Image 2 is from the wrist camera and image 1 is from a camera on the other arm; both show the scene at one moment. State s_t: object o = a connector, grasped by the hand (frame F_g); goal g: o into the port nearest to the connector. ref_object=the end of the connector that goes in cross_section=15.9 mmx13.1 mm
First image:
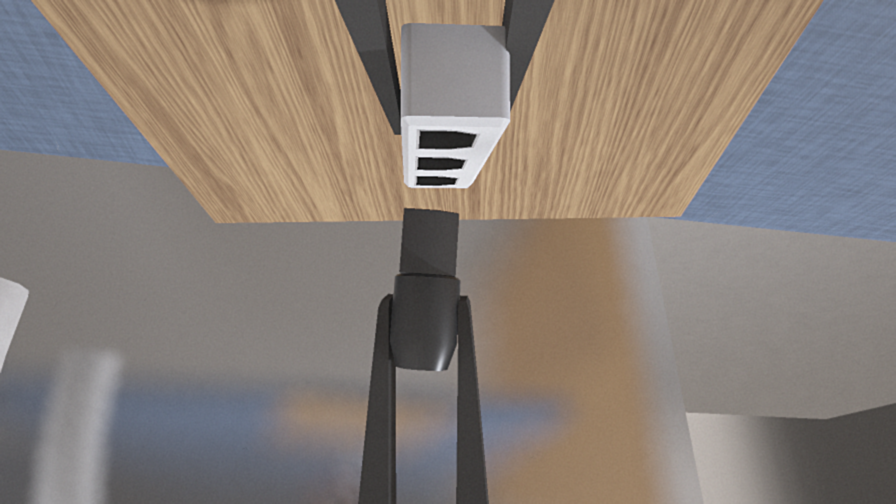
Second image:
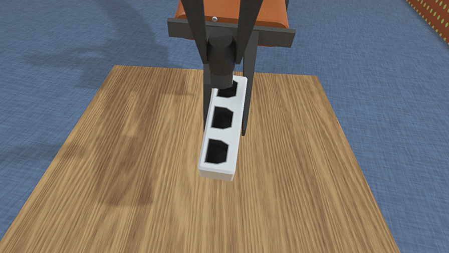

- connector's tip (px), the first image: x=432, y=215
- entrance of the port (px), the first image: x=446, y=140
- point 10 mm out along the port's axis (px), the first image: x=446, y=181
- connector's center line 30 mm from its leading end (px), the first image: x=424, y=337
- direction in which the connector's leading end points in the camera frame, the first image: [0.06, -0.99, 0.11]
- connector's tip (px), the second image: x=222, y=79
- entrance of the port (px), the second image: x=227, y=87
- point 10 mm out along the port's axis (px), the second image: x=228, y=80
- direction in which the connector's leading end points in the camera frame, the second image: [0.02, 0.45, 0.89]
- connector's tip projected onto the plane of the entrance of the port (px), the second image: x=222, y=93
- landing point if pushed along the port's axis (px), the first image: x=432, y=145
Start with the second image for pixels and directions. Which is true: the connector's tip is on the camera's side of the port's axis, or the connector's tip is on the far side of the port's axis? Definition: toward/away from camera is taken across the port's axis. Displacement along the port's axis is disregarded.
camera's side
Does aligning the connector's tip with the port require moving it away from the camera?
yes
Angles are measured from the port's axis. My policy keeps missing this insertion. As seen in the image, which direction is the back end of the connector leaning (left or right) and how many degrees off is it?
Left, 4 degrees
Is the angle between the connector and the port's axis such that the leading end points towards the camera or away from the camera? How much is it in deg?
towards, 3°
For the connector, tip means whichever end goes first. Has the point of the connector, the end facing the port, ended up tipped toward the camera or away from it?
Toward the camera
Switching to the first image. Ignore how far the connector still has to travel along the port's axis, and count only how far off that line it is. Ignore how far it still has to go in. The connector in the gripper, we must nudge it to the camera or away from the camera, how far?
To the camera, 5 mm.
